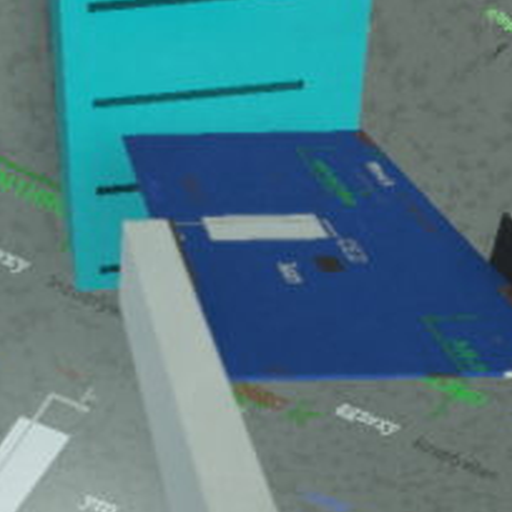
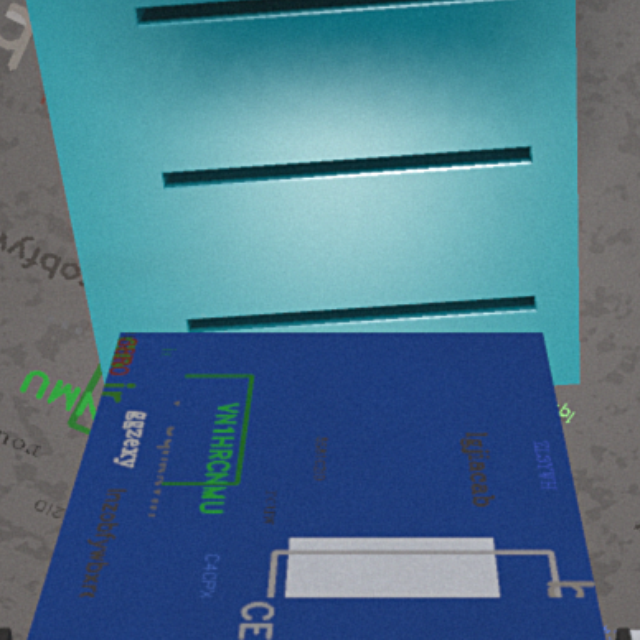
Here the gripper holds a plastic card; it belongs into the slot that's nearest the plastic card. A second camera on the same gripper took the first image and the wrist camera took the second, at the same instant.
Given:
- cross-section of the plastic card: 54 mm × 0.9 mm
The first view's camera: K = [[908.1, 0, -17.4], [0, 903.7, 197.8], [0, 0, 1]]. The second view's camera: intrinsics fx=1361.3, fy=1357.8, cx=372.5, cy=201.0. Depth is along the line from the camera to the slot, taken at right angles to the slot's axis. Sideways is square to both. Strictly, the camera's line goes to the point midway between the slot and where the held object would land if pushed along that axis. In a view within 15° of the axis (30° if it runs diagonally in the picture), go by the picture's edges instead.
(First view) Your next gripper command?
Turn the plastic card 5 deg anticlockwise, as seen from its tail end. Move the plastic card 4.1 mm to the left and 3.7 mm away from the viewer. Then push it straight in.
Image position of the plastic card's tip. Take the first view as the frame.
[241, 133]
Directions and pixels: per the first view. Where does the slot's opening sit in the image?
[197, 94]
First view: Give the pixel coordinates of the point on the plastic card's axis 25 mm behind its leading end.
[273, 183]
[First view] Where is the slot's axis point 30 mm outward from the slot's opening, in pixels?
[224, 140]
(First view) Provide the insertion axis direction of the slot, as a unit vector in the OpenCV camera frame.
[0.00, -0.46, 0.89]
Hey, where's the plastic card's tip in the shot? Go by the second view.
[331, 334]
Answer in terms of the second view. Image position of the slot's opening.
[346, 168]
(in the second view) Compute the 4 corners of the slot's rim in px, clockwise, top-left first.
[162, 173], [530, 147], [531, 162], [165, 188]
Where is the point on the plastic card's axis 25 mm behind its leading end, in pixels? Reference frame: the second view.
[325, 455]
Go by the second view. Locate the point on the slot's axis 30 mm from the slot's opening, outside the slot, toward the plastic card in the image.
[343, 266]
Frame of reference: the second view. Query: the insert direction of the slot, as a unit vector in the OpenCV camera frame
[0.00, -0.46, 0.89]
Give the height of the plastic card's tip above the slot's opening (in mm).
38.1 mm
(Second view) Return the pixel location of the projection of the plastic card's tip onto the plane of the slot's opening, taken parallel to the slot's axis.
[338, 199]
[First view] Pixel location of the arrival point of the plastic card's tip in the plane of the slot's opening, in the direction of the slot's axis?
[204, 75]
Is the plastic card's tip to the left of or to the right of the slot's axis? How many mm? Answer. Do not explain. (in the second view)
Left, 1.1 mm
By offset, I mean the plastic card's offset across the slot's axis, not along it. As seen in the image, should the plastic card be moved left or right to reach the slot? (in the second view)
Right
